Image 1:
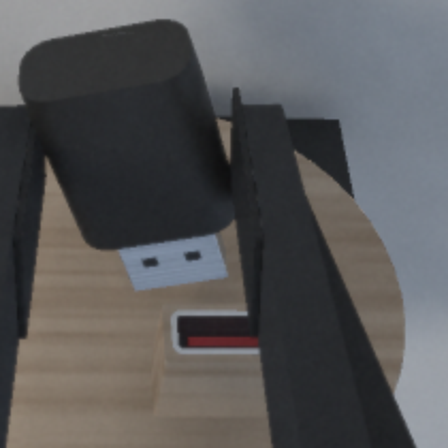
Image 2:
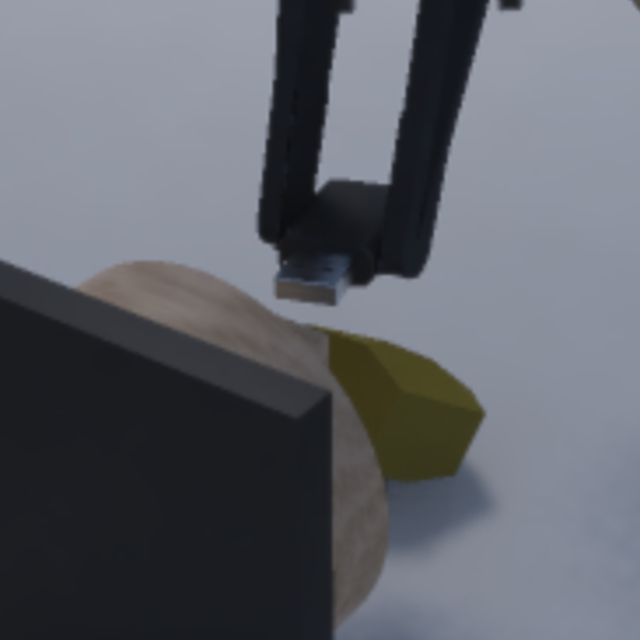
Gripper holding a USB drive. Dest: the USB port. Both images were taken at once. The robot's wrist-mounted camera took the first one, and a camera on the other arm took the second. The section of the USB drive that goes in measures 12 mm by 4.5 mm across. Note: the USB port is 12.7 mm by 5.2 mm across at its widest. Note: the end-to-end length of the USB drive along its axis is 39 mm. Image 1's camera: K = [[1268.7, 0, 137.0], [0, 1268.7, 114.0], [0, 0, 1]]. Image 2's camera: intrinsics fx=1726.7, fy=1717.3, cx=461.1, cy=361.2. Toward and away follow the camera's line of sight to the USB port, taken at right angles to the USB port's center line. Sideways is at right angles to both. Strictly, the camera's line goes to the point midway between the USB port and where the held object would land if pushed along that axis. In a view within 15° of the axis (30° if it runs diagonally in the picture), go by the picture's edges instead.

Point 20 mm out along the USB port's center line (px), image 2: (356, 292)
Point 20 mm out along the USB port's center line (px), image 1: (246, 247)
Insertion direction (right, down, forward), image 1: [-0.09, 0.65, 0.75]
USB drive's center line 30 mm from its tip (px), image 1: (123, 114)
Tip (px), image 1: (180, 270)
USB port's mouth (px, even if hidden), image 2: (289, 341)

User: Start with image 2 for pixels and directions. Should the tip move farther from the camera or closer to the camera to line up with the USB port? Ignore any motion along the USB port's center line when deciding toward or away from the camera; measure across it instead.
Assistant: Closer

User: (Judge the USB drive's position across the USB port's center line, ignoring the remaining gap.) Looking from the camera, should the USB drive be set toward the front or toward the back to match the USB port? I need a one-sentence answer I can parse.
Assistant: It should be set toward the front.

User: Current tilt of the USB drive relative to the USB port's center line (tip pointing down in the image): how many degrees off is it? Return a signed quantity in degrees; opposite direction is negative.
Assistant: +12

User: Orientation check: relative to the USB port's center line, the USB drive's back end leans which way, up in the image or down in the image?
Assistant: Up
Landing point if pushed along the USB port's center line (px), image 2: (254, 328)
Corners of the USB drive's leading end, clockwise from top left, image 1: (133, 262), (226, 248), (228, 278), (134, 292)

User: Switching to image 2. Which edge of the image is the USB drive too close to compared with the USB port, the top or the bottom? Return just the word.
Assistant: top

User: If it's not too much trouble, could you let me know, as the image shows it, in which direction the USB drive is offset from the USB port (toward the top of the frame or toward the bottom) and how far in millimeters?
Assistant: Toward the top of the frame, 5.4 mm
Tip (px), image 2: (304, 292)

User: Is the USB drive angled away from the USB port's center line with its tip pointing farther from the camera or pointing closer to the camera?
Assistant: Closer

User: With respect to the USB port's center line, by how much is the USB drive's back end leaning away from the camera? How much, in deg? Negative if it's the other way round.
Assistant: +14
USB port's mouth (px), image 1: (224, 332)
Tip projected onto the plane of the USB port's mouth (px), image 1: (167, 331)

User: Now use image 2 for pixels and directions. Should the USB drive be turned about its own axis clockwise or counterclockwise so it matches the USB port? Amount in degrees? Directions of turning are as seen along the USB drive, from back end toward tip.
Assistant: Counterclockwise, 2 deg

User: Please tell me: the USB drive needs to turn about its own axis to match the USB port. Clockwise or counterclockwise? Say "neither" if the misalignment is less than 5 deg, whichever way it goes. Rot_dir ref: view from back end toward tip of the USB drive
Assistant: neither

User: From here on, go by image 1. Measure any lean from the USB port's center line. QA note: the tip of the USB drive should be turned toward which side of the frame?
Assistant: Left

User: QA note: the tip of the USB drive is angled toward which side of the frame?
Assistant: Right
